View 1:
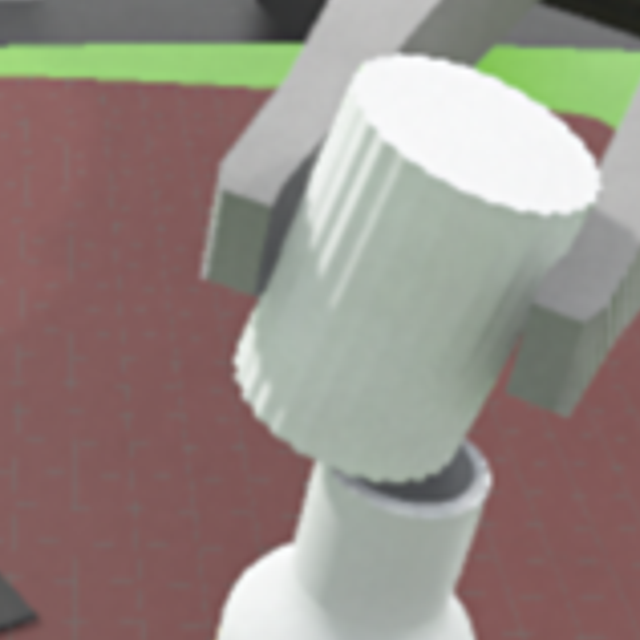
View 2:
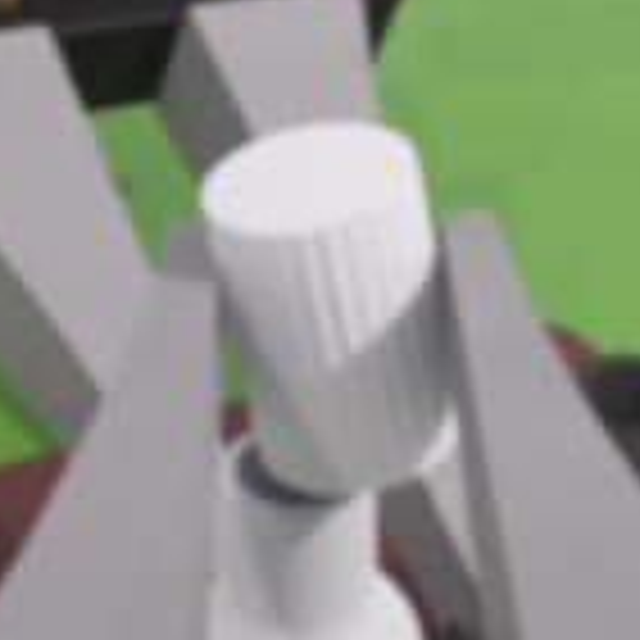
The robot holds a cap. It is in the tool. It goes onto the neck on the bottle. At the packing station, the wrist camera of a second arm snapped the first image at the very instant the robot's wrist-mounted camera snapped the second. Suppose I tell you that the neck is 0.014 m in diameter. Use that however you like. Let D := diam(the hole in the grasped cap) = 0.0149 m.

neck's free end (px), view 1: [407, 458]
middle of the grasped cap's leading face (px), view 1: [348, 396]
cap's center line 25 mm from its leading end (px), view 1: [474, 139]
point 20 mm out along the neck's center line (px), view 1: [468, 244]
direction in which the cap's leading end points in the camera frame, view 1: [-0.24, 0.67, 0.71]
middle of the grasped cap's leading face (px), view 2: [361, 426]
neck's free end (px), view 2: [297, 464]
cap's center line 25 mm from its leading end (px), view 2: [309, 183]
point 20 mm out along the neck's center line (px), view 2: [294, 270]
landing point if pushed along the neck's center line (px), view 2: [361, 461]
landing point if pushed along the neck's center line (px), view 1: [339, 433]
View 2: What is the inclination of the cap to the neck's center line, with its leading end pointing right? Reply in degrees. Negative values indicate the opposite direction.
10.0
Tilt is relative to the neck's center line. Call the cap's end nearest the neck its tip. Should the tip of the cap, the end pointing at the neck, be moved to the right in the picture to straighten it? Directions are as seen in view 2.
No
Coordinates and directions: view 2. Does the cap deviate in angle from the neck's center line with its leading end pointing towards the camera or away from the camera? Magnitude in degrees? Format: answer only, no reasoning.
away, 0.1°
